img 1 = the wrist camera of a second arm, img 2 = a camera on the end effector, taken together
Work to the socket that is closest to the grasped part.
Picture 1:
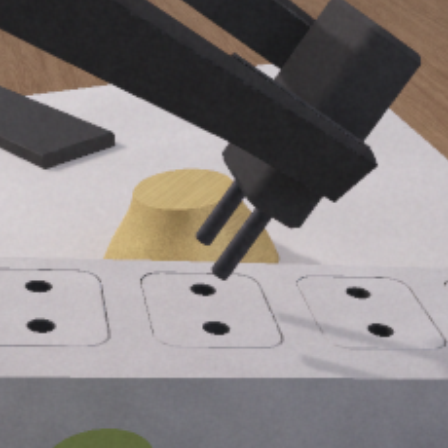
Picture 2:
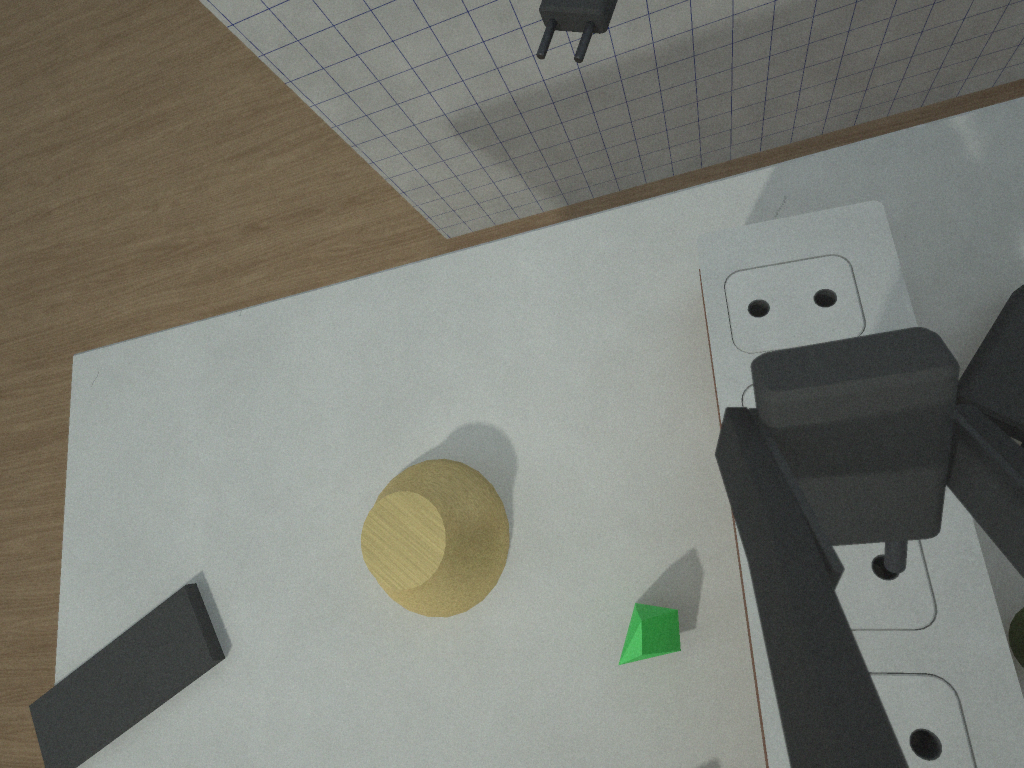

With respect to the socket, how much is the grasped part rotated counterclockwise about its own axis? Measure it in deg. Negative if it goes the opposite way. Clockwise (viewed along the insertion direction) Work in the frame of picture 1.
2

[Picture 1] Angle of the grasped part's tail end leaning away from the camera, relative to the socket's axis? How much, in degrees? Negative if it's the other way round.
9

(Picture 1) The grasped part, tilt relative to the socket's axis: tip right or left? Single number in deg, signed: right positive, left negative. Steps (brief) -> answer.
Tip at (209, 258)
50 mm back along its center line: (338, 80)
If it were straight, that would be at (234, 47)
The difference has a component of 108.5 px right
At about 4.6 px/mm, that's 108.5 / 4.6 = 23.6 mm
Its tail end leans asin(23.6 / 50) = 28° that way, so its tip points left
Answer: -28

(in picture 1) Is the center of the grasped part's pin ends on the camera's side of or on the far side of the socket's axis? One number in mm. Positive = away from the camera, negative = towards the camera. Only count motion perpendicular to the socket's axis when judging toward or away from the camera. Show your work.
Tip at (209, 258), socket at (209, 308)
Gap along the axis ≈ 12.8 mm
Pushed straight in, it lands at (203, 306)
Its miss has a component of 0.7 px away from the camera
Scale that way ≈ 1.96 px/mm
Offset = 0.7 / 1.96 = 0.4 mm
Answer: 0.4
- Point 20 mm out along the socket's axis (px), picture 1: (218, 230)
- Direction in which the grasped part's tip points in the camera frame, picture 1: [-0.57, 0.79, 0.22]
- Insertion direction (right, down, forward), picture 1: [-0.12, 0.91, 0.41]
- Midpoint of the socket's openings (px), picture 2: (844, 568)
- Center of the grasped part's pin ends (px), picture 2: (850, 569)
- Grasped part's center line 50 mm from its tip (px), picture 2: (847, 418)
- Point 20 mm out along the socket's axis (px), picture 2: (857, 560)
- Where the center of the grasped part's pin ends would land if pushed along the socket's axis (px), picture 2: (842, 573)

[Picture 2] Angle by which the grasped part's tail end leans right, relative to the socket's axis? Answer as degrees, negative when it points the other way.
-2
